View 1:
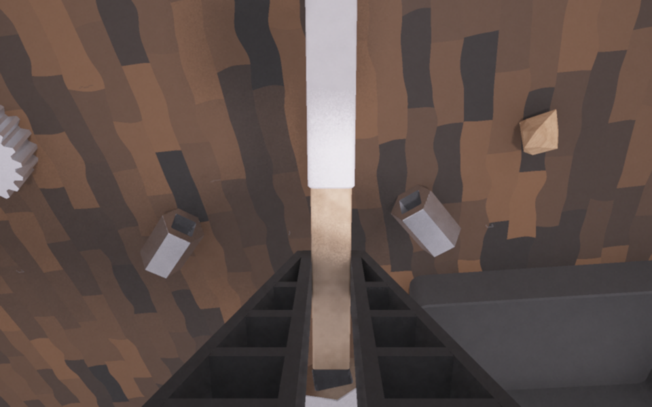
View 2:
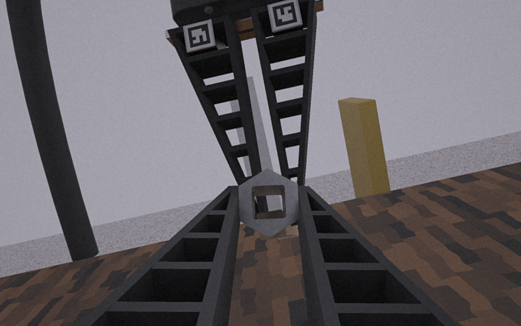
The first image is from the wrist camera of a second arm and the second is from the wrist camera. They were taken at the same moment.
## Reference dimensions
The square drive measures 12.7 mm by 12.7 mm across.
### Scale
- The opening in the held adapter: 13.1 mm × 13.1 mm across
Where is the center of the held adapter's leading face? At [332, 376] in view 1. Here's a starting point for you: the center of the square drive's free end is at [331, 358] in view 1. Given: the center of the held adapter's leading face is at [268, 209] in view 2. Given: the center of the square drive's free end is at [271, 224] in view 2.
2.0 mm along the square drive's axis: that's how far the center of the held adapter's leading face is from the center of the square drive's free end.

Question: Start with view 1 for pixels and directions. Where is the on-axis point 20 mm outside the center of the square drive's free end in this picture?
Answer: [331, 406]
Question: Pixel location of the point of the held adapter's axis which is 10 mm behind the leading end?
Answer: [336, 400]
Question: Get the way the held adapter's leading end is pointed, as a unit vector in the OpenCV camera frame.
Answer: [-0.16, -0.94, -0.30]
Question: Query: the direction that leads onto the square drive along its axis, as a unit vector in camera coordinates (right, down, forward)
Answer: [0.00, -0.95, -0.30]
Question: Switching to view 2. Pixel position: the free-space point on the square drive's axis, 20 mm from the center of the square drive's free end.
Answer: [264, 223]
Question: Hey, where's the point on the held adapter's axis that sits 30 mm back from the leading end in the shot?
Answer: [268, 203]
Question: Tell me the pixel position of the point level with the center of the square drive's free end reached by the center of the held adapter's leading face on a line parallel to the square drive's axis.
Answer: [269, 209]
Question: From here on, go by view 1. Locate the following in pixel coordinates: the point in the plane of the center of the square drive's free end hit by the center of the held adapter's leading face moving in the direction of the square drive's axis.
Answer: [332, 370]
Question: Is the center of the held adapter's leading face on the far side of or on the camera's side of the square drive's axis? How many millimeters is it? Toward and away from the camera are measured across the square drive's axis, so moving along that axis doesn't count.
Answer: camera's side, 7 mm
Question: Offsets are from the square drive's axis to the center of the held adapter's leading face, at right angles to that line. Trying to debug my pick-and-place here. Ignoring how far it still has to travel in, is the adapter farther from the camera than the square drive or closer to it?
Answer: Closer
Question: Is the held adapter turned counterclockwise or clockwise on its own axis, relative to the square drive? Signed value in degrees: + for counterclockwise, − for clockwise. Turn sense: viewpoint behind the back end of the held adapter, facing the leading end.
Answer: -7
